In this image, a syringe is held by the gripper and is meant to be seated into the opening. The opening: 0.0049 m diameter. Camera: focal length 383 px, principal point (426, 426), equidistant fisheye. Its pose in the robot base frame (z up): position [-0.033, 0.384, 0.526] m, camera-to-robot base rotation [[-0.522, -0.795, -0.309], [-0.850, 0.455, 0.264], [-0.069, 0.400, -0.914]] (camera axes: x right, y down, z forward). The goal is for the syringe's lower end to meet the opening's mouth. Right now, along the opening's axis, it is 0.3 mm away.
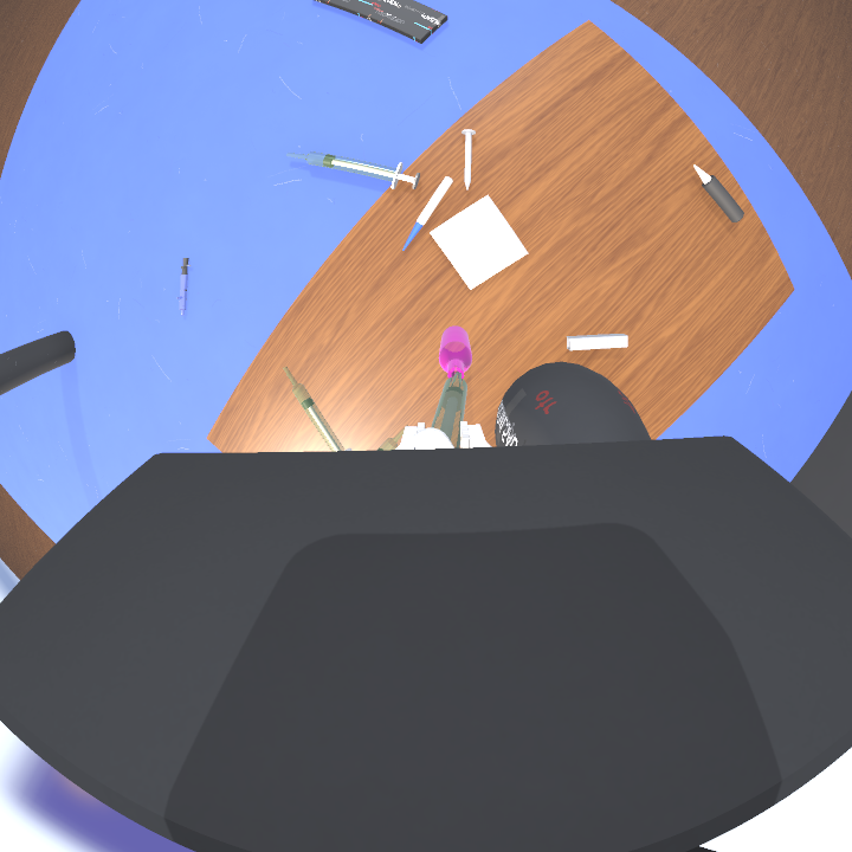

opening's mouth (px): (455, 375)
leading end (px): (458, 375)
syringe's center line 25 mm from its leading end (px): (455, 390)
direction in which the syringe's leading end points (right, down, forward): [0.14, -0.40, 0.90]
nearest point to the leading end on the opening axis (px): (455, 375)
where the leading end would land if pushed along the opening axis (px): (458, 375)
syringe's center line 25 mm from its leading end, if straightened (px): (459, 390)
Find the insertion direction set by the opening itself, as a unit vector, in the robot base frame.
[0.00, 0.00, -1.00]
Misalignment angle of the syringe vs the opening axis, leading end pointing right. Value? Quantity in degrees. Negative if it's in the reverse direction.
4
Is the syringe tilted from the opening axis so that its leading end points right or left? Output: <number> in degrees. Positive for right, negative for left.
4
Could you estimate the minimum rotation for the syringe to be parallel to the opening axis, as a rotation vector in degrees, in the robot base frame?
[4, -2, 0]
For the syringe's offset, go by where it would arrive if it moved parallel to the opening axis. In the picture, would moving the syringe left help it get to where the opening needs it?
Yes
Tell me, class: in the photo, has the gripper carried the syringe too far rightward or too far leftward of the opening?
It has carried it too far rightward.
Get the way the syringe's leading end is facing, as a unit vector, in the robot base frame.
[-0.03, -0.07, -1.00]
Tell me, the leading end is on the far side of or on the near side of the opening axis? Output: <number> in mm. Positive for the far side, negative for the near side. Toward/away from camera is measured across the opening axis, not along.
0.0
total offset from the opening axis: 1.4 mm
